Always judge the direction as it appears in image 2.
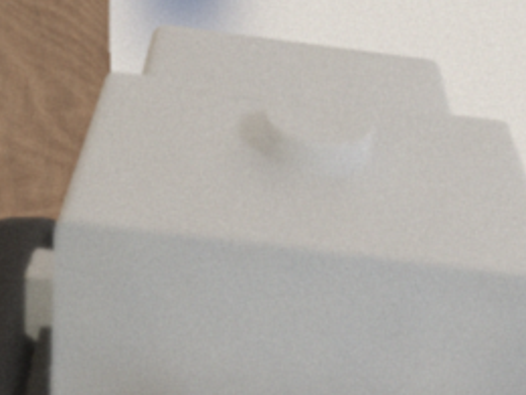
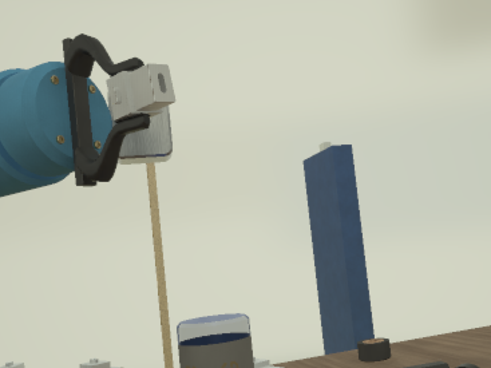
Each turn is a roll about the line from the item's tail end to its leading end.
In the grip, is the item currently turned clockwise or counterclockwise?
Counterclockwise

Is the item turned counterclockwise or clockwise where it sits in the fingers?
Counterclockwise
